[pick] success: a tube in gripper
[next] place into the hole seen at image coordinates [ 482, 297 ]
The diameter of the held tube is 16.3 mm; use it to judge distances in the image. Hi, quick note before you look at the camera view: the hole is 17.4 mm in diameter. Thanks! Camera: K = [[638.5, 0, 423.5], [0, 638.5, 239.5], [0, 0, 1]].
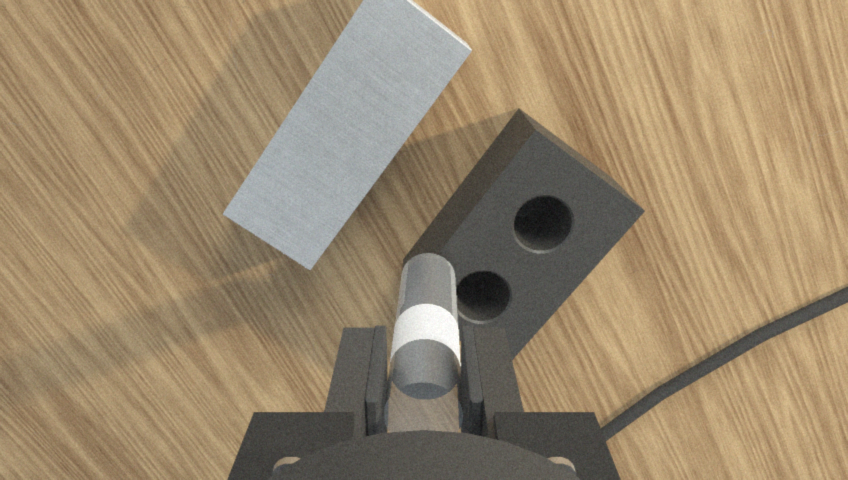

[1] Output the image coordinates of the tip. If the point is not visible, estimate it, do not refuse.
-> (428, 276)
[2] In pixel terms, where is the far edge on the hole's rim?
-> (484, 321)
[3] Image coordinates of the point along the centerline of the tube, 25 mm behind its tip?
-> (426, 315)
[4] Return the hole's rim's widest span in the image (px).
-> 55 px
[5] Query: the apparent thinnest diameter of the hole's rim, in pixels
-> 49 px
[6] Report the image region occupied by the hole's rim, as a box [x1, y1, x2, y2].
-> [454, 272, 510, 321]
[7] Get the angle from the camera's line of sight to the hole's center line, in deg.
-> 27 degrees
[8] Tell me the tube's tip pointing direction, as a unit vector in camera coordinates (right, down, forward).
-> [0.02, -0.37, 0.93]
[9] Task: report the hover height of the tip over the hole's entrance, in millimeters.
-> 2.1 mm
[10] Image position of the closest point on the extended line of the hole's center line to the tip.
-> (482, 300)
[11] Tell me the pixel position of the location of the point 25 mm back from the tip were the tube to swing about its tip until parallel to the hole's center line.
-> (428, 315)
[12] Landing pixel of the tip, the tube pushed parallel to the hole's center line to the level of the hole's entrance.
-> (428, 273)
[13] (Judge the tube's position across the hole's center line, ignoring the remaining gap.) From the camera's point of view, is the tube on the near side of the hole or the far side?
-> The near side.
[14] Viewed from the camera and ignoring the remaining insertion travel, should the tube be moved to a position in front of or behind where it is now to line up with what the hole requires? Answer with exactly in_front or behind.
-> behind
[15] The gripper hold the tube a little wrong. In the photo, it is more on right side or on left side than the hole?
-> Left side
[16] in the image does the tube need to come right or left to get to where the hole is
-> right
